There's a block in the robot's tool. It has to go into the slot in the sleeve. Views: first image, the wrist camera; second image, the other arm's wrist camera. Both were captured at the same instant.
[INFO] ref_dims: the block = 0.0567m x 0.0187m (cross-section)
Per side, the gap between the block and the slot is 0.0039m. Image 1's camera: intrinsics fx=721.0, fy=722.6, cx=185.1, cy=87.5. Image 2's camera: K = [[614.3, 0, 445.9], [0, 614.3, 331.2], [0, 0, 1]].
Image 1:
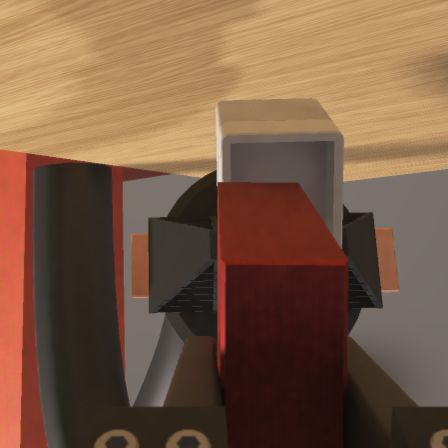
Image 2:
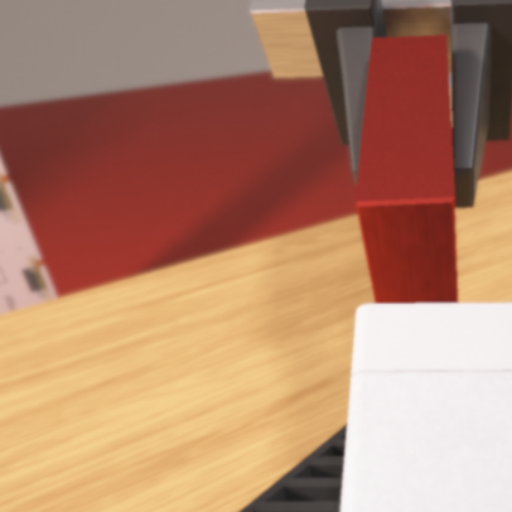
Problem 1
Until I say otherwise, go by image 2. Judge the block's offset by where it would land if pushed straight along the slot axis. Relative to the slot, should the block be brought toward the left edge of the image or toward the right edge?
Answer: It should be brought toward the right edge.

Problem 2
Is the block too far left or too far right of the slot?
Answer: left

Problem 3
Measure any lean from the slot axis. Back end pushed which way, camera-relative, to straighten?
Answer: Toward the camera.

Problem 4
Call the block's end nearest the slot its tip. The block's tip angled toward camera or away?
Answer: toward

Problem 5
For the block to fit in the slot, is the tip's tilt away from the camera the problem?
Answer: No
